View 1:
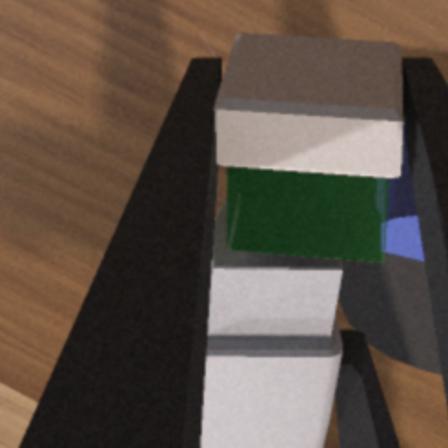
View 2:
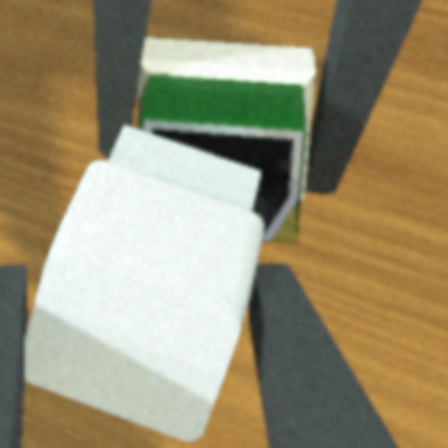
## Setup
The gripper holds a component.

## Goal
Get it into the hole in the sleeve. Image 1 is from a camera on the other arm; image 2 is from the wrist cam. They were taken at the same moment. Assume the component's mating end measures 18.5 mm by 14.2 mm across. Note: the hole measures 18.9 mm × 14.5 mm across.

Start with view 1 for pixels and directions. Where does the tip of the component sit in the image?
(273, 232)

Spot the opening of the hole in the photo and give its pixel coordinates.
(309, 217)

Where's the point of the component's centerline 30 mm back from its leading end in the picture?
(249, 388)

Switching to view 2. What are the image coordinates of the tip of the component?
(178, 192)

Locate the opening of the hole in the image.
(219, 181)

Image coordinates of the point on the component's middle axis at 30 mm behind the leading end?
(131, 330)

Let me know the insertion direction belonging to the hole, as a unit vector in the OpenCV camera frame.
[0.13, -0.33, 0.94]

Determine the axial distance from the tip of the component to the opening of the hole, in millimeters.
3.2 mm

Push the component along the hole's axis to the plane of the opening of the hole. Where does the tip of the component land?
(179, 180)

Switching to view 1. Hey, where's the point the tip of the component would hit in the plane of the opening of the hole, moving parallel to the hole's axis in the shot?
(273, 213)

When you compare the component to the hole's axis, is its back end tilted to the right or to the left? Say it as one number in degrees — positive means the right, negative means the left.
-7

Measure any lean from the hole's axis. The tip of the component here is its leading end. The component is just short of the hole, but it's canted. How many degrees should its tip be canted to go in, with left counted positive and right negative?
+7°

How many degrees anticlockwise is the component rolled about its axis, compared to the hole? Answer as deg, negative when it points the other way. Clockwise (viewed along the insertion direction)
-13

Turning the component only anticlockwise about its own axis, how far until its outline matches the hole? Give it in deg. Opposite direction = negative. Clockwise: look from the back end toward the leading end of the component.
13

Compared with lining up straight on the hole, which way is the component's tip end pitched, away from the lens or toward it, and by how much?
Toward the lens, 3°

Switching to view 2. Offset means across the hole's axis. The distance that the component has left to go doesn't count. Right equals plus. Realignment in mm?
5.4 mm
